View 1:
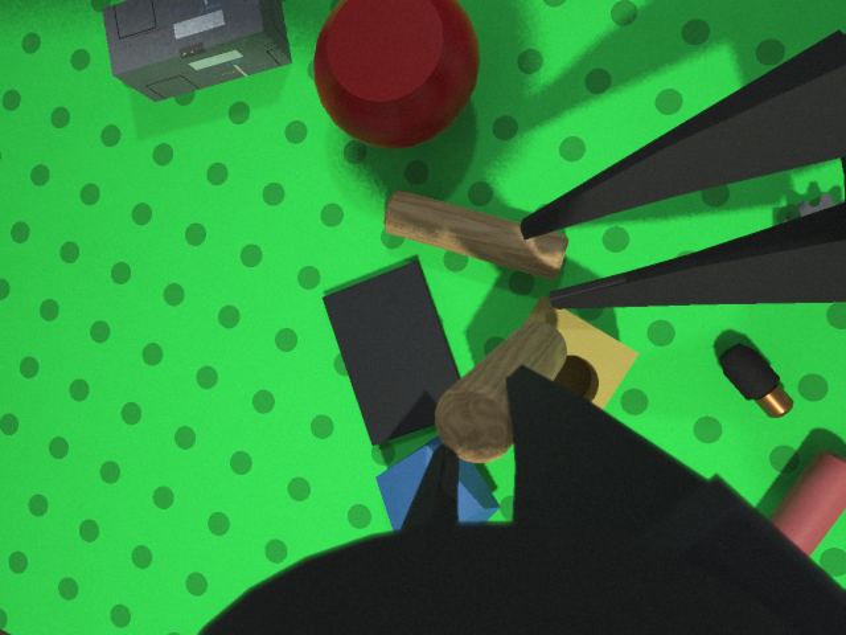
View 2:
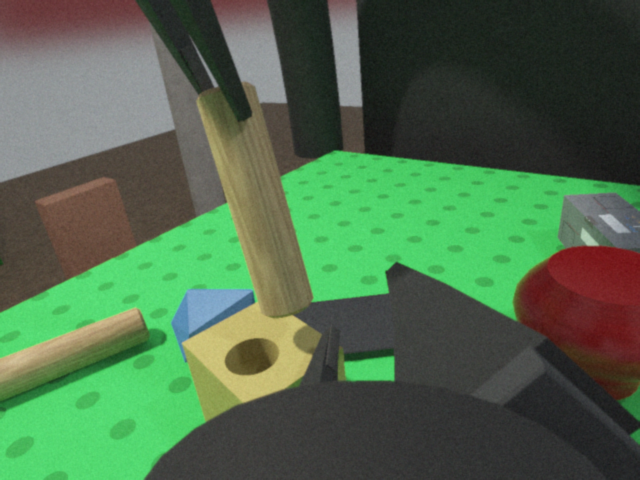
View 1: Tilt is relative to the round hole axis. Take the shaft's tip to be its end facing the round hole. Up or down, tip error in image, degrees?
Up 13°
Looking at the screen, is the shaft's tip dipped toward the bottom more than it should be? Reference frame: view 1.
No
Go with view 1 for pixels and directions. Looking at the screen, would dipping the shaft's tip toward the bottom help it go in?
Yes
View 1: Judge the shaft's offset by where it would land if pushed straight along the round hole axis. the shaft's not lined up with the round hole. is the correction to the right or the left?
to the right
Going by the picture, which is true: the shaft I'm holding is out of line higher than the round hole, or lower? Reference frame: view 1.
higher
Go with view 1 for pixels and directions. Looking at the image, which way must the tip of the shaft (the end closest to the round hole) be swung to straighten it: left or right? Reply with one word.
left
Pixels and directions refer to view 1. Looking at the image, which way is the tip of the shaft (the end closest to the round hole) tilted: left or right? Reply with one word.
right
